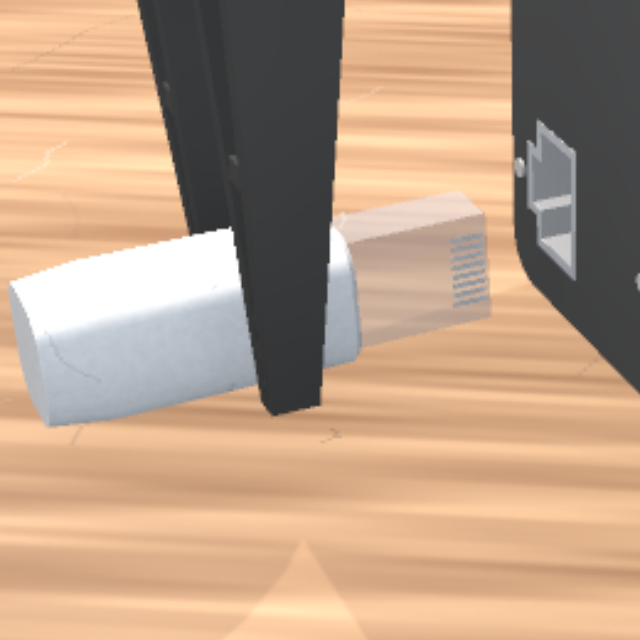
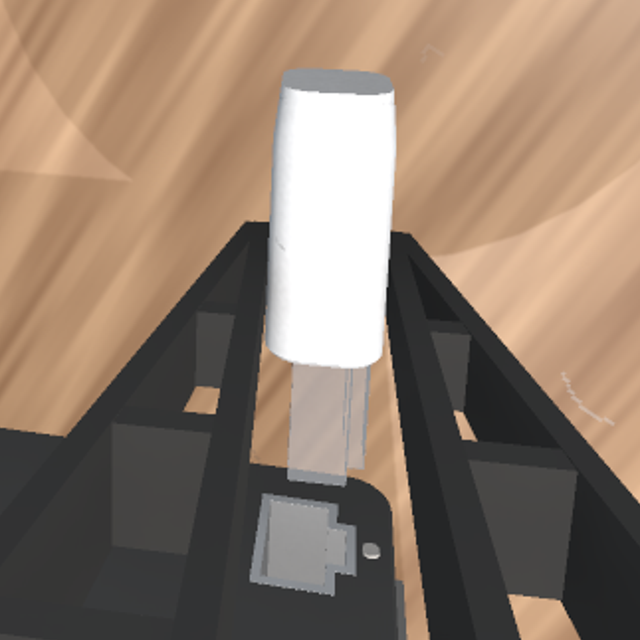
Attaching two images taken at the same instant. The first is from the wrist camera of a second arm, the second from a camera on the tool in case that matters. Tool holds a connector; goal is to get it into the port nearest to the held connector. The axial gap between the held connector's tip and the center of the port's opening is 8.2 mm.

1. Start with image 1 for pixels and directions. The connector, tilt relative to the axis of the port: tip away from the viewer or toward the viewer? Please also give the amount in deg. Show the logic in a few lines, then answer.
Tip at (476, 253)
30 mm back along its center line: (190, 318)
If it were straight, that would be at (190, 313)
The difference has a component of 0.6 px away from the viewer
At about 2.24 px/mm, that's 0.6 / 2.24 = 0.3 mm
Its back end leans asin(0.3 / 30) = 1° that way, so its tip points toward the viewer
=> Toward, 1°
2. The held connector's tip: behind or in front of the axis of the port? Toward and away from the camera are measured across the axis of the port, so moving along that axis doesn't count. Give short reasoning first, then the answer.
Image 1: tip at (476, 253), port at (556, 199)
Image 2: tip at (316, 452), port at (296, 540)
Let g be the gap along the axis, d the offset away from image 1's camera, and s the offset downward in image 1
s ≈ 3.7 mm
In image 1 it looks 9.1 mm out along the axis: 0.92 g + 0.38 d = 9.1
In image 2 it looks 1.9 mm across the axis (right is positive): 0.89 d - 0.45 s = 1.9
Solving: g = 8.2 mm, d = 4.0 mm
=> Behind
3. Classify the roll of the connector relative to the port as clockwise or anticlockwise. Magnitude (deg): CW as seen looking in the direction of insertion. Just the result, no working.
Anticlockwise, 3°
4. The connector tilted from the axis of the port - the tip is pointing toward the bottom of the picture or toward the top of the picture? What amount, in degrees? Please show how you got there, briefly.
Tip at (476, 253)
30 mm back along its center line: (190, 318)
If it were straight, that would be at (190, 313)
The difference has a component of 4.7 px toward the bottom of the picture
At about 10.36 px/mm, that's 4.7 / 10.36 = 0.5 mm
Its back end leans asin(0.5 / 30) = 1° that way, so its tip points toward the top of the picture
=> Up, 1°
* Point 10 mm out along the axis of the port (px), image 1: (465, 218)
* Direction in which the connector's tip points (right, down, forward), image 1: [0.90, -0.23, 0.38]
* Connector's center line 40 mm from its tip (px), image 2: (333, 130)
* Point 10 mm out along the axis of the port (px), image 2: (299, 464)
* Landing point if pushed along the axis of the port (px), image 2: (313, 512)
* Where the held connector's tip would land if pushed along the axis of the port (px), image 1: (549, 237)
